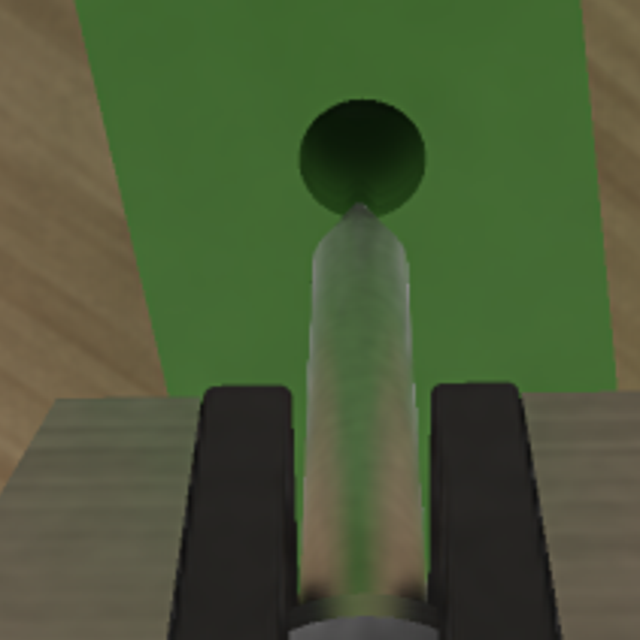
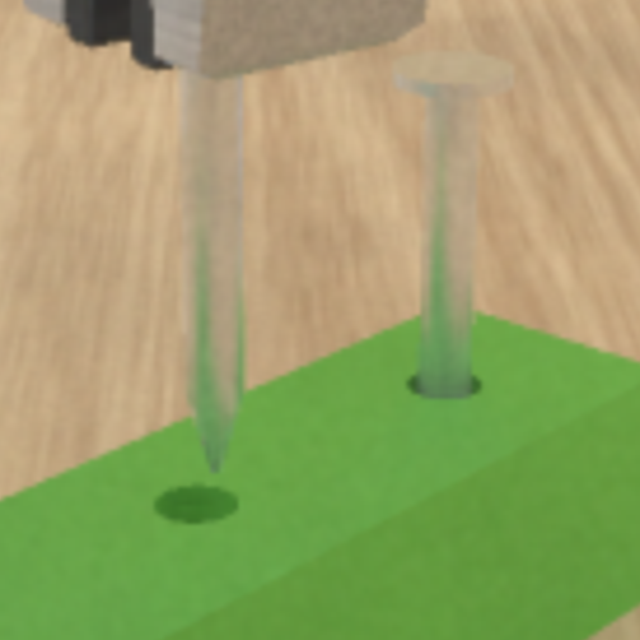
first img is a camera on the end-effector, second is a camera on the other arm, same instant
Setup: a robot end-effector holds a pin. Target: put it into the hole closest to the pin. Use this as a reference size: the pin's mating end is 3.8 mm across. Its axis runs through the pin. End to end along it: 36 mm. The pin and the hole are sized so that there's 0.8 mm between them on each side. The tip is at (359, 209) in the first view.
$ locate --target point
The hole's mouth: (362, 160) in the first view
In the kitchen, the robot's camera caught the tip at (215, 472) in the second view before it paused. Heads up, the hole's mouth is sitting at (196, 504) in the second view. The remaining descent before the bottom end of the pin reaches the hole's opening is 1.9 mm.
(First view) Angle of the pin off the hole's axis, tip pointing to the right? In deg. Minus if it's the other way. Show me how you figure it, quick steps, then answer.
Tip at (359, 209)
20 mm back along its center line: (361, 447)
If it were straight, that would be at (361, 447)
The difference has a component of 0.0 px to the left
At about 30.17 px/mm, that's 0.0 / 30.17 = 0.0 mm
Its back end leans asin(0.0 / 20) = 0° that way
Answer: 0

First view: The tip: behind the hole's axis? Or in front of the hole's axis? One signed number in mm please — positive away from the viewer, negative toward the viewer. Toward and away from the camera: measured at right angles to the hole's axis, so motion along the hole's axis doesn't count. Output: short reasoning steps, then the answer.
The first view: tip at (359, 209), hole at (362, 160)
The second view: tip at (215, 472), hole at (196, 504)
Let g be the gap along the axis, d the offset away from the first view's camera, and s the offset to the right in the first view
s ≈ -0.2 mm
In the first view it looks 2.0 mm out along the axis: 0.37 g + 0.93 d = 2.0
In the second view it looks 2.0 mm out along the axis: 0.9 g + 0.27 d + 0.35 s = 2.0
Solving: g = 1.9 mm, d = 1.4 mm
Answer: 1.4

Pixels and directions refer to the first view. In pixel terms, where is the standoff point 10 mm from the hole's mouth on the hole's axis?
(363, 258)

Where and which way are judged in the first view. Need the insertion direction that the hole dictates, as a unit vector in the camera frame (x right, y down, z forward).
[0.01, -0.54, 0.84]

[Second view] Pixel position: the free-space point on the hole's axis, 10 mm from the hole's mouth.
(193, 359)

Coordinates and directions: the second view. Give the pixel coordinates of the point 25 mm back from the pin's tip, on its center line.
(210, 95)

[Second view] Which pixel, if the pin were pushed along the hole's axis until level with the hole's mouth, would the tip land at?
(216, 498)

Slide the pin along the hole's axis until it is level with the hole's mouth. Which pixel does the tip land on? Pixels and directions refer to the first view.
(359, 192)
